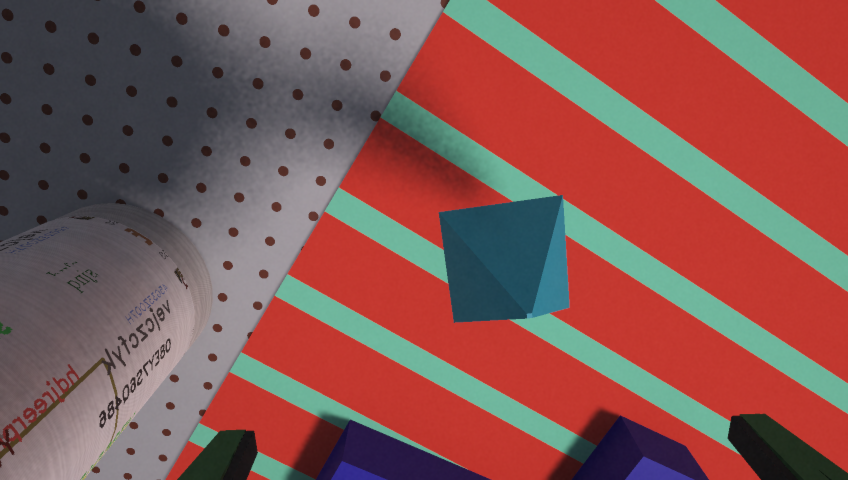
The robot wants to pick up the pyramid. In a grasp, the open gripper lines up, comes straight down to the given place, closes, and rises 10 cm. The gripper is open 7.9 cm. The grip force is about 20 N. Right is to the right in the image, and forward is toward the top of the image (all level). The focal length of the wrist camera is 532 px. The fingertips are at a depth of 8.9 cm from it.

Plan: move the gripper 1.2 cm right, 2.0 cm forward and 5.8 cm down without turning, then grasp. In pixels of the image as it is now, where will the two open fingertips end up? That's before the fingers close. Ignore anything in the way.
(361, 224) and (667, 214)

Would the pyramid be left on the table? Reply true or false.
true

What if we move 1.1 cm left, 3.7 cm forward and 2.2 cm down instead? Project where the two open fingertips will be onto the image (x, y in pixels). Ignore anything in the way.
(213, 195) and (639, 181)
